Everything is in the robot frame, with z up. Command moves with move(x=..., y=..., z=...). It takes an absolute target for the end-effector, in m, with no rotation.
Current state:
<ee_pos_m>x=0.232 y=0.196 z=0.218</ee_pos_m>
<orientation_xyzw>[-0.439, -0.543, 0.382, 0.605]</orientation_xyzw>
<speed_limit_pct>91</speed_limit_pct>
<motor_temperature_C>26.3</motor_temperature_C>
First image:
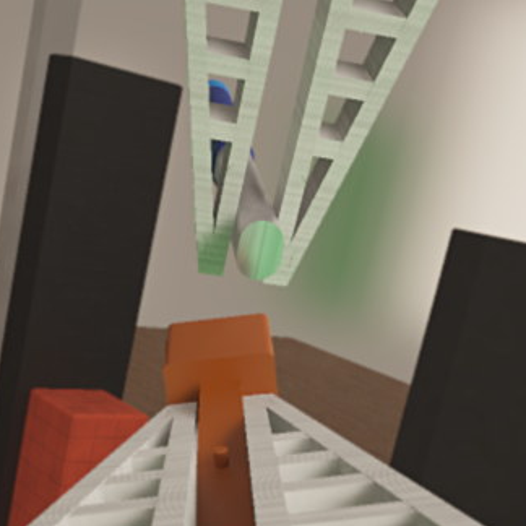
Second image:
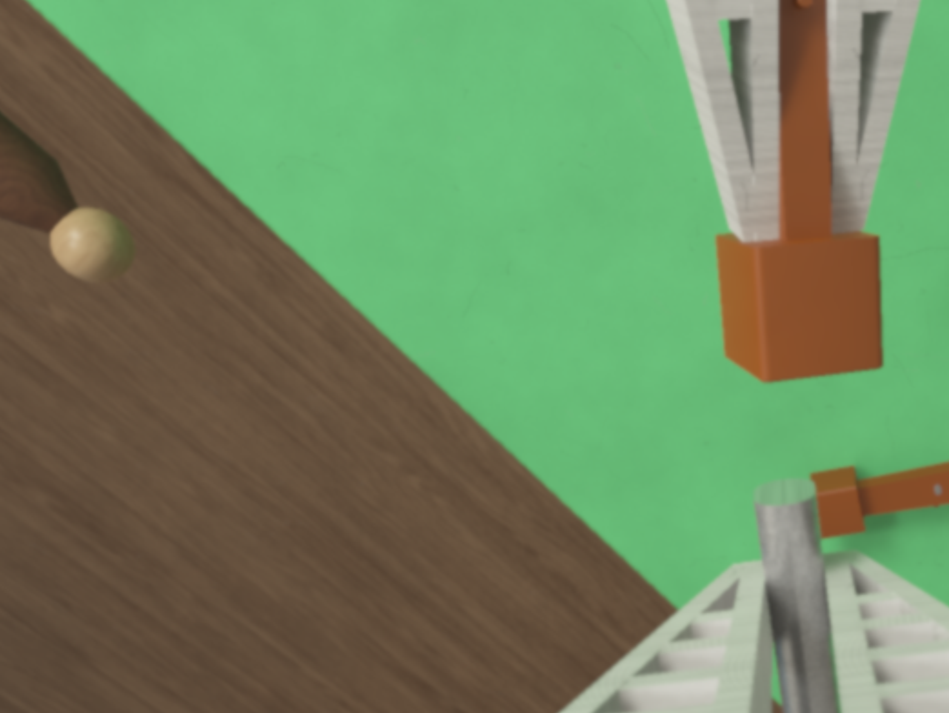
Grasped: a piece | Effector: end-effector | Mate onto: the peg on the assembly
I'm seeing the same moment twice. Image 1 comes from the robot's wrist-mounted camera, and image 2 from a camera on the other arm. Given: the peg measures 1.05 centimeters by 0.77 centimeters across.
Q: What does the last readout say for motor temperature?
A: 26.3 C

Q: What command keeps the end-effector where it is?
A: move(x=0.232, y=0.196, z=0.218)
